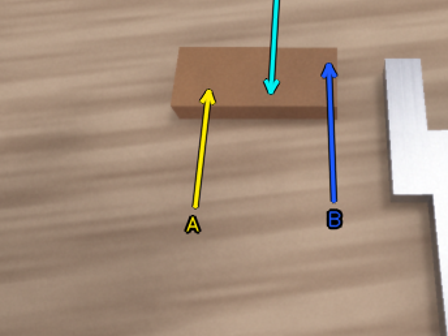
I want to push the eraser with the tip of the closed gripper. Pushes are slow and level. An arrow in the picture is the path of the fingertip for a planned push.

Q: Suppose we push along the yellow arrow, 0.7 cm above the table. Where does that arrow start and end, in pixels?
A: From (195, 206) to (208, 91)

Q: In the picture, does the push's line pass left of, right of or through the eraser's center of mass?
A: Left of it

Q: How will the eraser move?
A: It slides, and turns clockwise by about 15° (seen from above).
